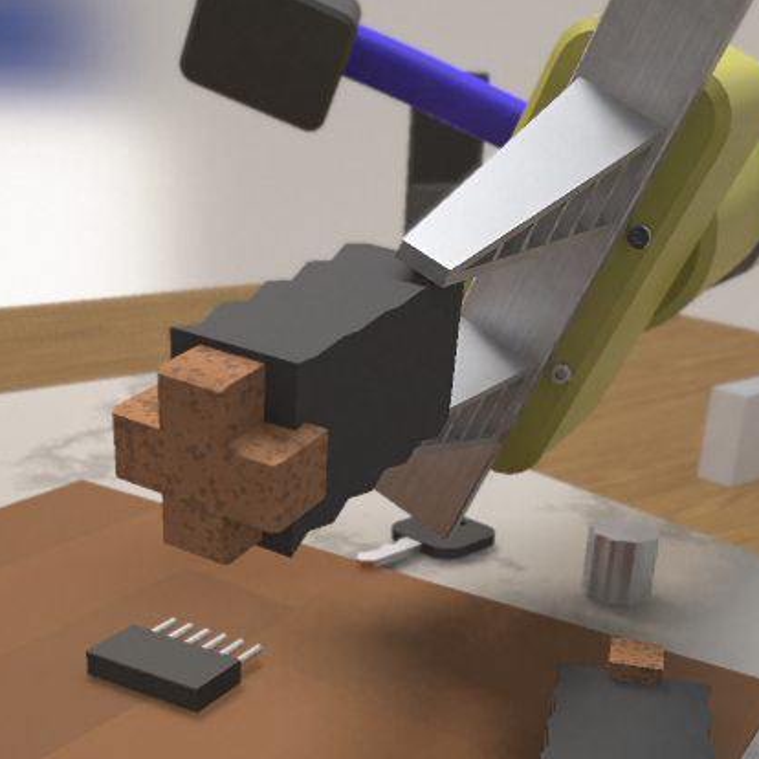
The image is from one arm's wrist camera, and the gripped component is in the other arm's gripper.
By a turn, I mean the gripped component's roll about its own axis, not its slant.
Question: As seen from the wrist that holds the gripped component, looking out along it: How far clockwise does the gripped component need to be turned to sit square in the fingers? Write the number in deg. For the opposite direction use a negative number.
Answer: -19
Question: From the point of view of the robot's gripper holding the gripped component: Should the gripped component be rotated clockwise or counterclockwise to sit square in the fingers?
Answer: counterclockwise
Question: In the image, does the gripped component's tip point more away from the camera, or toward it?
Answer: toward
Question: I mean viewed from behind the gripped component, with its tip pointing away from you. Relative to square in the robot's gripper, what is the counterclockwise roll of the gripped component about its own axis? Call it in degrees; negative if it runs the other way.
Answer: -19
